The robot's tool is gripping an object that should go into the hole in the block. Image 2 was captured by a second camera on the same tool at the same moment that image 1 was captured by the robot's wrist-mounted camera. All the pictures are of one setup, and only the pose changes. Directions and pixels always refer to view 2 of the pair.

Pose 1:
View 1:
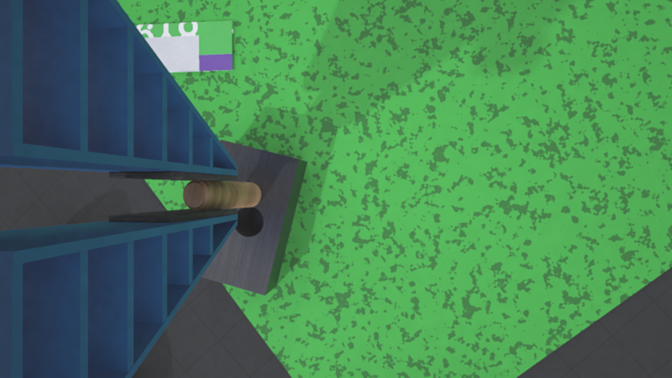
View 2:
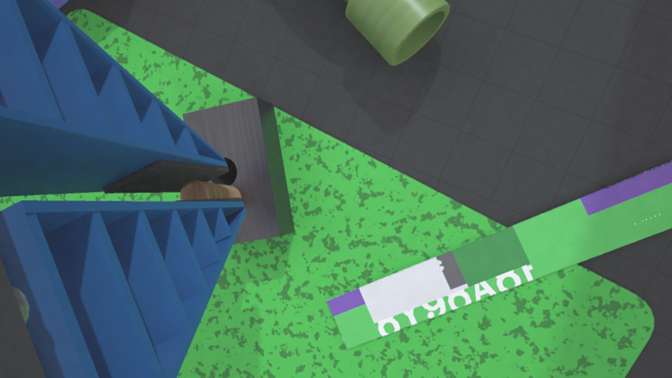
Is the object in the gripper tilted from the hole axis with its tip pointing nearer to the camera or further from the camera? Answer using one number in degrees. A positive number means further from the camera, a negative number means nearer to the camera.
9
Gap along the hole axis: 0.7 mm

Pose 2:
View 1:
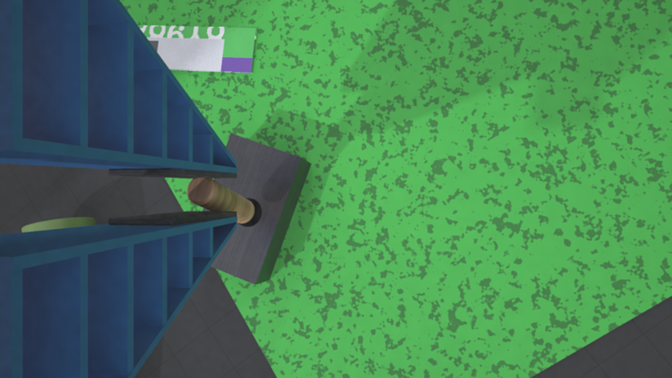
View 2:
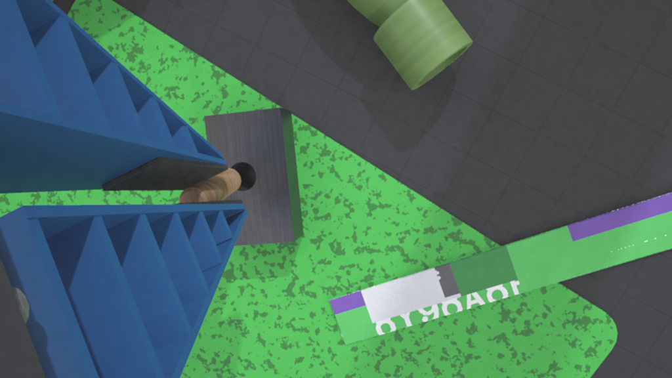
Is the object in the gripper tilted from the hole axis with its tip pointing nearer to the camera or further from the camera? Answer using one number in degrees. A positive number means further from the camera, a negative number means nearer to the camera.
2
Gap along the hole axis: 8.2 mm

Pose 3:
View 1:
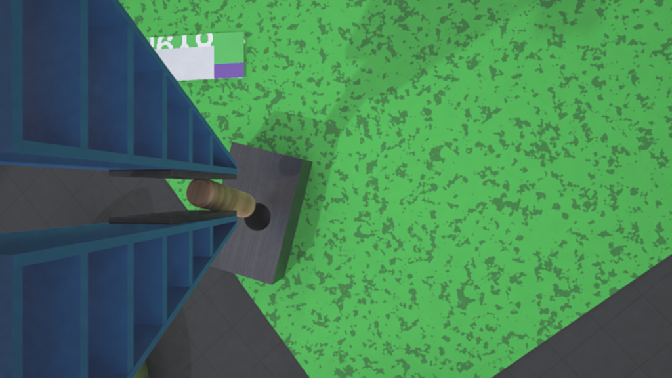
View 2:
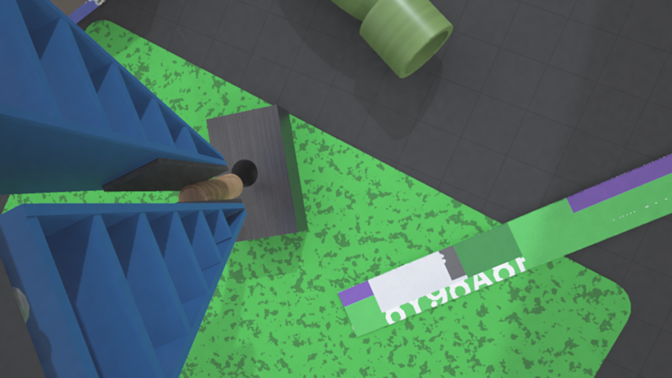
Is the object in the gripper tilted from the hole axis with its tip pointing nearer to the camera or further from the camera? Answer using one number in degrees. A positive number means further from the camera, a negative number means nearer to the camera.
4
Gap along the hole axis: 14.6 mm

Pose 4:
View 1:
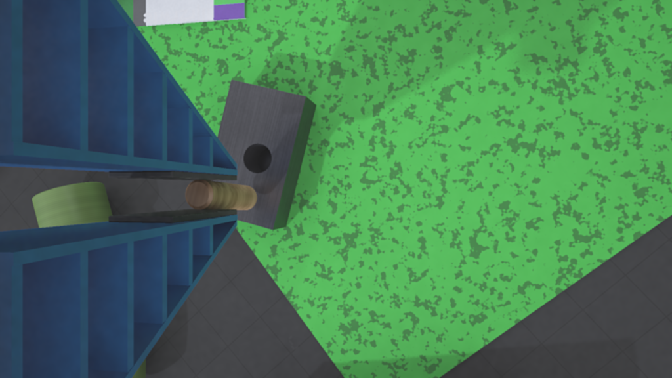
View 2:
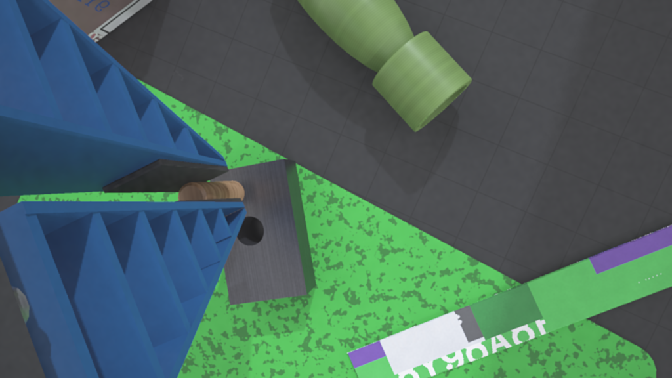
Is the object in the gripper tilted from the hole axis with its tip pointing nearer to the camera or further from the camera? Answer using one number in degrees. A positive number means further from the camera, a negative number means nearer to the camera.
2
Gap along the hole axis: 5.3 mm
